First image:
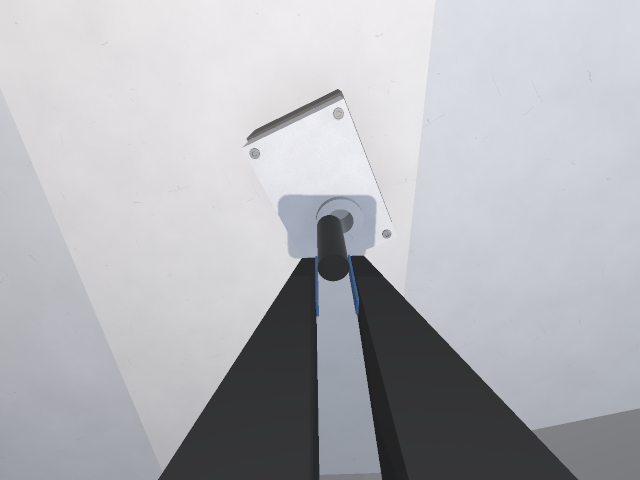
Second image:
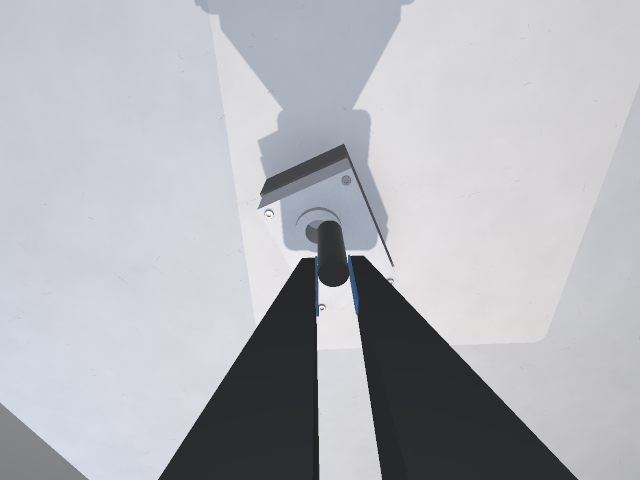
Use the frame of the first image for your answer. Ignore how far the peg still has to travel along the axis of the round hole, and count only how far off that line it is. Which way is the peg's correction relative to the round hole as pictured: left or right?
Right
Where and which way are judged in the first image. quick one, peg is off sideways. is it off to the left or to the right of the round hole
to the left
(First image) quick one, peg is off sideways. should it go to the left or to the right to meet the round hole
to the right
